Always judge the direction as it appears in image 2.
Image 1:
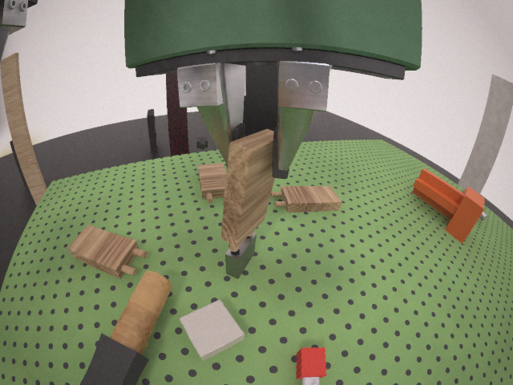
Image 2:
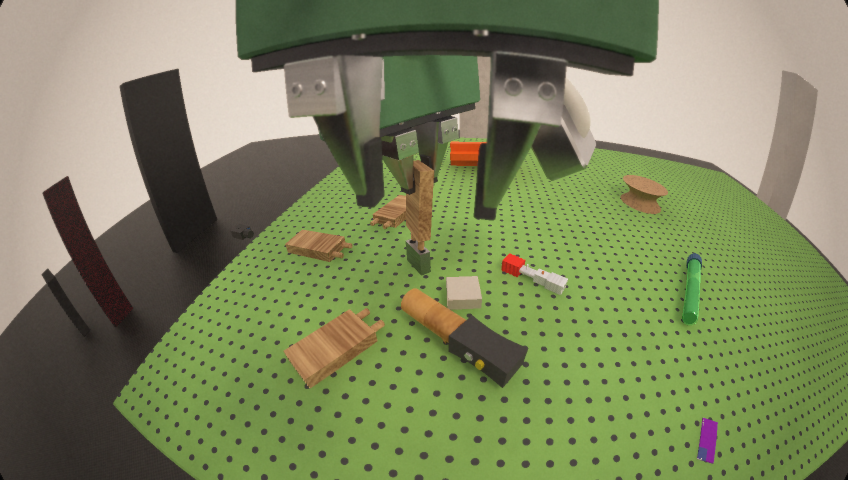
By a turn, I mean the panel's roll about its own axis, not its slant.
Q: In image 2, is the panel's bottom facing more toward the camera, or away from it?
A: away

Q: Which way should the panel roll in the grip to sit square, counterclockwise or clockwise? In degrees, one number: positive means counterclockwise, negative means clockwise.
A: 19

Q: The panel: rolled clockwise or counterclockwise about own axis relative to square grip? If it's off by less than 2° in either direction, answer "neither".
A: clockwise
